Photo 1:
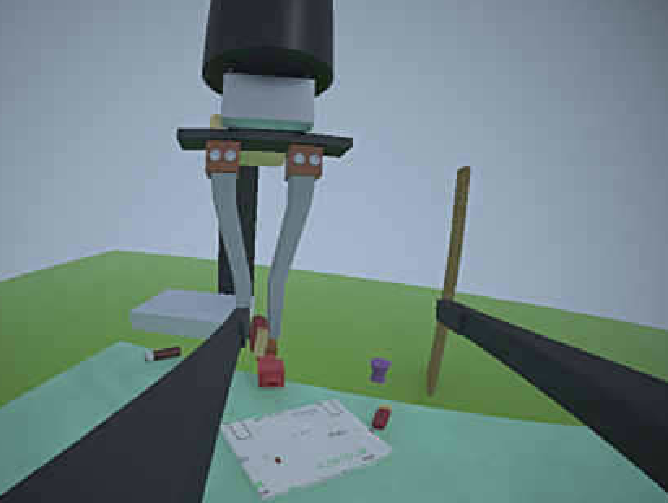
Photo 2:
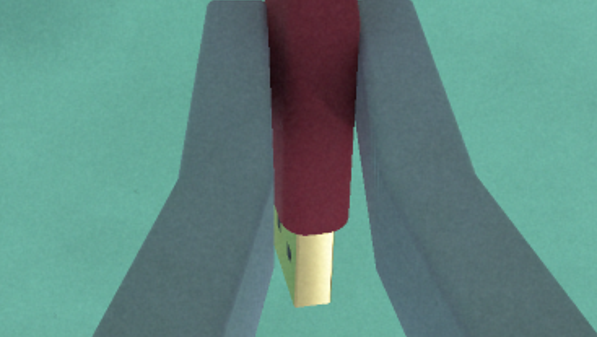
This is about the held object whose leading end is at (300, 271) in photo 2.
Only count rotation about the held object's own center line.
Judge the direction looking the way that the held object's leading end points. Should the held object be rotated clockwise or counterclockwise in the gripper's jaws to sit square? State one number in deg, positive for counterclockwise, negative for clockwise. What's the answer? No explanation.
-11
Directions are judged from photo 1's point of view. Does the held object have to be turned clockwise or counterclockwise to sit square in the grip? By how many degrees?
counterclockwise, 11°
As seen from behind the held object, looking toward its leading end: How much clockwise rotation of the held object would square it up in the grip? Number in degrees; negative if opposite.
11
